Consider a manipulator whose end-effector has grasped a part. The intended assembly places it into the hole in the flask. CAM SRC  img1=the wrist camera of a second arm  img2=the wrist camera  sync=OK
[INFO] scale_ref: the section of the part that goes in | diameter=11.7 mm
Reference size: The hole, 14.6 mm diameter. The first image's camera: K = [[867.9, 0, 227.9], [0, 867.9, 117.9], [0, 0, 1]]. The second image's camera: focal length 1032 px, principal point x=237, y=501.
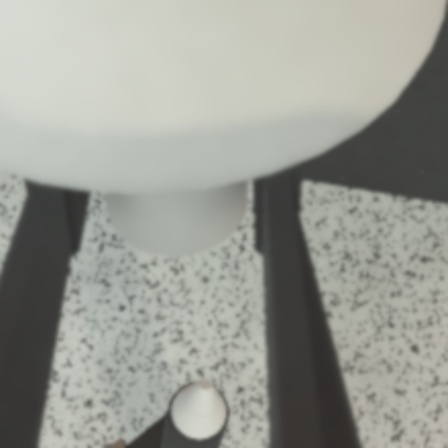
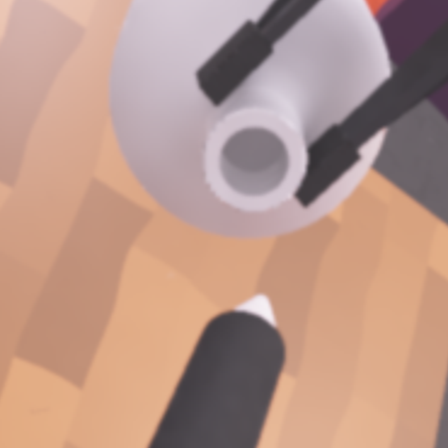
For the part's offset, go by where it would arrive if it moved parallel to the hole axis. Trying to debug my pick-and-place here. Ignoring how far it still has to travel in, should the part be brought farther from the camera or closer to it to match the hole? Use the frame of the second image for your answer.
Closer

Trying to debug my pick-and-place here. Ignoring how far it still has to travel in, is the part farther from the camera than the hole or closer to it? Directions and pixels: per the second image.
Farther

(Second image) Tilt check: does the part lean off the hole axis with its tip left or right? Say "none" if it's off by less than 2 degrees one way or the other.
right

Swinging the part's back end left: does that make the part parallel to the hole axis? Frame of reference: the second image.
no
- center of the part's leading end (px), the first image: x=205, y=384
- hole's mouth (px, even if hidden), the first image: x=177, y=202
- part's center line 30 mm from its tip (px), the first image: x=193, y=432
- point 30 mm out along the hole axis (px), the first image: x=187, y=314
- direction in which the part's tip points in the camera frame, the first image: [0.12, -0.61, -0.78]
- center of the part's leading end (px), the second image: x=260, y=302
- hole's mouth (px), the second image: x=254, y=162
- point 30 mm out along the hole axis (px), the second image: x=258, y=217
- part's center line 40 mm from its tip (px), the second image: x=209, y=434
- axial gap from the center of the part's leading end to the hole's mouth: 58.1 mm
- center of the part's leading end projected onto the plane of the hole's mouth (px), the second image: x=252, y=178
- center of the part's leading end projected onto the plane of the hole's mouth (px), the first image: x=193, y=190
